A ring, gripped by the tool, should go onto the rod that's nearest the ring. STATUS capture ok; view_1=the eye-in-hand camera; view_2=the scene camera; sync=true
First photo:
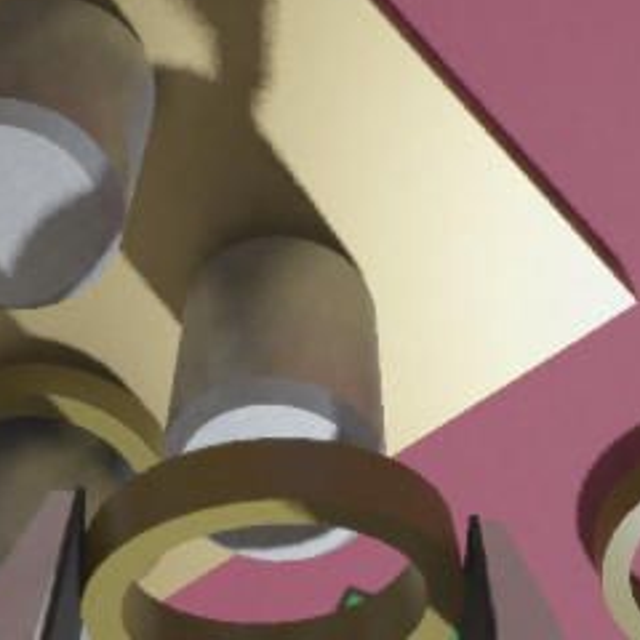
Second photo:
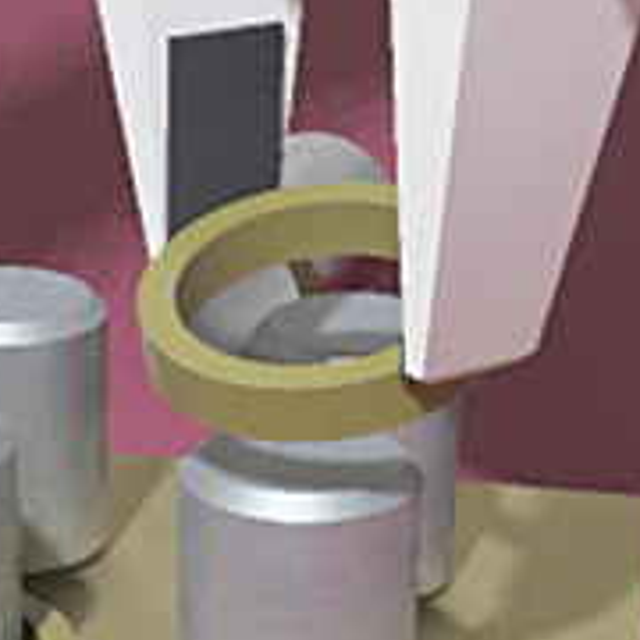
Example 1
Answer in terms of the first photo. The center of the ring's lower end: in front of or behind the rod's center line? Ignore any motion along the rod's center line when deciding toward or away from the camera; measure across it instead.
in front
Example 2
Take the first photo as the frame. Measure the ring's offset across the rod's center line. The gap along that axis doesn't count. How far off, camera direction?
3.0 mm too close to the camera.
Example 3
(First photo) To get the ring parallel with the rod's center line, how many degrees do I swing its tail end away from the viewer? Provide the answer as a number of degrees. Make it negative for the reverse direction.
-16
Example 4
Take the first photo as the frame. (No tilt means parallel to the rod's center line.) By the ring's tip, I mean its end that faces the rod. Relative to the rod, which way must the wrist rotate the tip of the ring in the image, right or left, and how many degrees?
Right, 7 degrees
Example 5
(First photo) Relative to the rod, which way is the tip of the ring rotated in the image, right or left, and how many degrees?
Left, 7 degrees
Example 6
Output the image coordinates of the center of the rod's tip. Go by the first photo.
(273, 484)
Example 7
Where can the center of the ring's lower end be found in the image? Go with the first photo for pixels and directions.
(269, 546)
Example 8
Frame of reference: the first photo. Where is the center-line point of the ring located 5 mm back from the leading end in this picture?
(273, 594)
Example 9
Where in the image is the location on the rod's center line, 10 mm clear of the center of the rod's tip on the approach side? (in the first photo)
(270, 553)
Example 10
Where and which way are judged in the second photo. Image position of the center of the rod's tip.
(301, 454)
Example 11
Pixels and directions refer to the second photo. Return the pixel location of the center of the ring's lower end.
(327, 334)
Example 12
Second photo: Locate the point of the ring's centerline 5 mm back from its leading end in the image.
(321, 293)
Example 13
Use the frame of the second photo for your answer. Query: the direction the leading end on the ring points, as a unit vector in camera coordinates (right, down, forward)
[0.11, 0.76, 0.64]
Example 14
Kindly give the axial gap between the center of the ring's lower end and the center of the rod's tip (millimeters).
12.2 mm
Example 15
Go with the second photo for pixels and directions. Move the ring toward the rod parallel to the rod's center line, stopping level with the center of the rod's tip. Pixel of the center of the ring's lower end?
(323, 448)
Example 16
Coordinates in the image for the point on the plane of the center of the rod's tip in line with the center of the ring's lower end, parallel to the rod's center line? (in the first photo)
(272, 462)
